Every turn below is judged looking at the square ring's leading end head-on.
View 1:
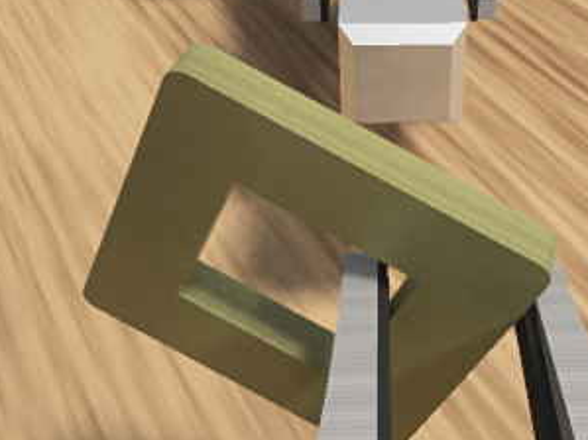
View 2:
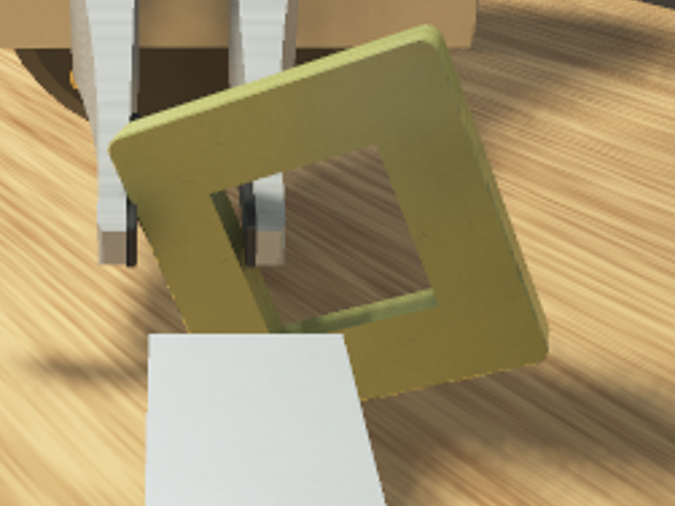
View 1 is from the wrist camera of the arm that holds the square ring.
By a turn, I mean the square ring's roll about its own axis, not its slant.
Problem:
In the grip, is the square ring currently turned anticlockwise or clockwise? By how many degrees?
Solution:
anticlockwise, 23.9 degrees
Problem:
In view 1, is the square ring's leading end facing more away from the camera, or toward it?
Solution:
away
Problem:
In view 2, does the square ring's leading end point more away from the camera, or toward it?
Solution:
toward
